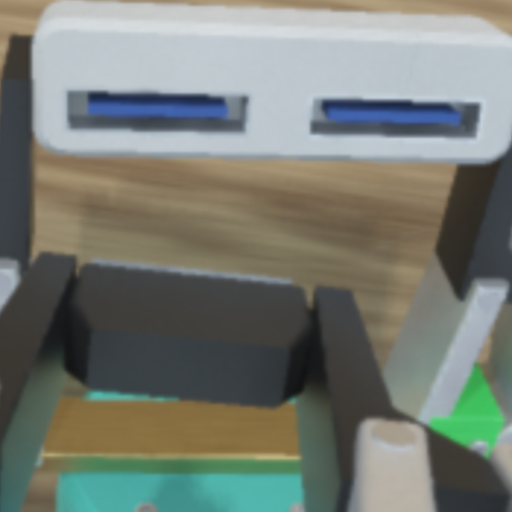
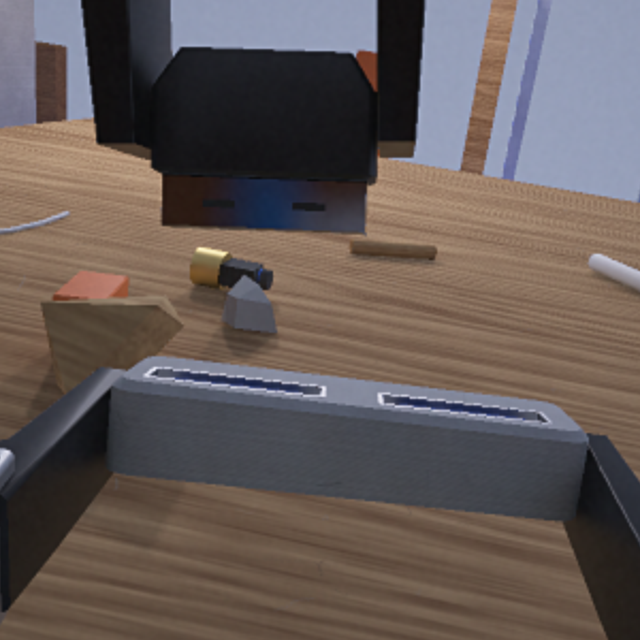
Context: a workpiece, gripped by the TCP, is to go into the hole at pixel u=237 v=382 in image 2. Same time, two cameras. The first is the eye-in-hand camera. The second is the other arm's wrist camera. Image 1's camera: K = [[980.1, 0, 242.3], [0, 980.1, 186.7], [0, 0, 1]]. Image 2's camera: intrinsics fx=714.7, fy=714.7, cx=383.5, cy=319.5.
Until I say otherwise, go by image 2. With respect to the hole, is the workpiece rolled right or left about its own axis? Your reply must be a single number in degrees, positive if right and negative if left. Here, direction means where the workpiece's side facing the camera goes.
-4
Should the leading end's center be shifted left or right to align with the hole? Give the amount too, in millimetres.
Left, 2.1 mm
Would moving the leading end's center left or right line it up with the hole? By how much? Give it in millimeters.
Left, 2.1 mm
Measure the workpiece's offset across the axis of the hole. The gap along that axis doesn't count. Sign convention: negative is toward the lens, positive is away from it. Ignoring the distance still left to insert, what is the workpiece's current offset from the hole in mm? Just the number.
-19.4
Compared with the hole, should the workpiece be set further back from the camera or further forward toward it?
Further back
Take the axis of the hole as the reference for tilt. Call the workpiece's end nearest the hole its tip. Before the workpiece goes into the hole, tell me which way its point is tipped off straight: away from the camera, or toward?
Toward
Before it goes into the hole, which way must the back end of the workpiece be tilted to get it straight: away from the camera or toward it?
The back end must be tilted 4° toward the camera.
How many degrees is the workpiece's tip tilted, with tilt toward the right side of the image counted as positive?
5°
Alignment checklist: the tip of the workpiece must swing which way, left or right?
left
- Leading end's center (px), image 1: [190, 287]
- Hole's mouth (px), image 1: [158, 112]
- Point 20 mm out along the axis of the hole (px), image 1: [163, 151]
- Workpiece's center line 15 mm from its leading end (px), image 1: [189, 331]
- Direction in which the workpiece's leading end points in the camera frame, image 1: [-0.04, -0.31, 0.95]
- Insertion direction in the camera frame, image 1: [-0.12, -0.37, 0.92]
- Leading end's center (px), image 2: [266, 230]
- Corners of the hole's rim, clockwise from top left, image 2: [147, 376], [157, 368], [322, 387], [320, 396]
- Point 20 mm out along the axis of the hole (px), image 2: [249, 275]
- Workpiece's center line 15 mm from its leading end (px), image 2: [269, 131]
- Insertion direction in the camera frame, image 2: [-0.13, 0.98, 0.14]
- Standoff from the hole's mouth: 29.0 mm
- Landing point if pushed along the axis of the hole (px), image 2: [246, 412]
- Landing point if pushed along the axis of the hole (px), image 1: [178, 213]
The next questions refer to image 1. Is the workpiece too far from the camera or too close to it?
Too far from the camera, by 19.5 mm.
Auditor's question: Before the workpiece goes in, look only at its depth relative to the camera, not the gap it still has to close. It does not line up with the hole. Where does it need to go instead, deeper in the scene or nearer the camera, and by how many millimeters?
Nearer the camera, 19.5 mm
